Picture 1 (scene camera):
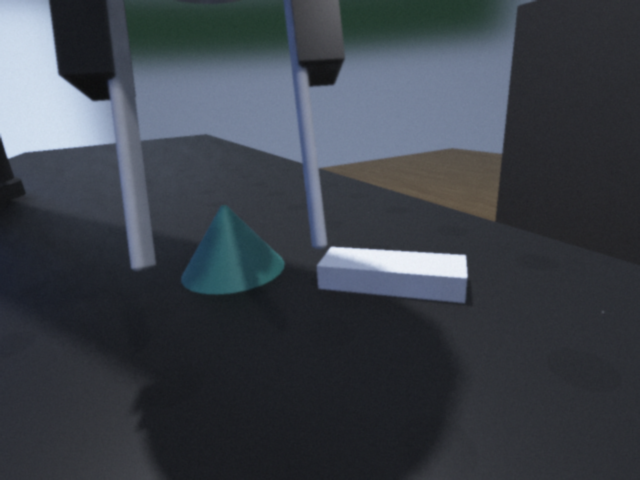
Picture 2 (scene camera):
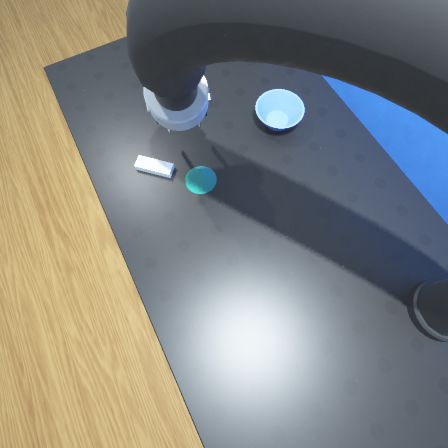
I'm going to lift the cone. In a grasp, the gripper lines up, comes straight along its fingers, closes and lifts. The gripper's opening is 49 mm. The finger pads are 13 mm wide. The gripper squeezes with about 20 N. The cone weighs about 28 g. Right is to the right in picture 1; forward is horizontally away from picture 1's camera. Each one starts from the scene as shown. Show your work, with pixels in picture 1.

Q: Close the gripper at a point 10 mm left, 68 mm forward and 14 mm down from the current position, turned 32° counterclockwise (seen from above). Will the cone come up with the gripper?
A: Open fingertips: (201, 245) and (289, 218)
Their height above the table: 27 mm
Way in: clear.
Between the pads: nothing. They close 5 mm to the side of it.
Answer: No.

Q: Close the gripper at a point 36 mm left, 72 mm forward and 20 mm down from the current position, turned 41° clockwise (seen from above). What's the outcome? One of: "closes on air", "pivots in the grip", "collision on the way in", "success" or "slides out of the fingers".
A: Open fingertips: (169, 235) and (234, 249)
Their height above the table: 22 mm
Way in: clear.
The fingers overlap it by 12 mm from their tips.
They meet a corner or a slope.
That's too steep for friction to hold.
Answer: slides out of the fingers

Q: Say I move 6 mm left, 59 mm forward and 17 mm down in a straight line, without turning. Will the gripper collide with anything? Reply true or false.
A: Path of the gripper's tip: (234, 258) to (255, 242)
Height above the table: 42 mm to 24 mm
Nothing is in the way.
Answer: false
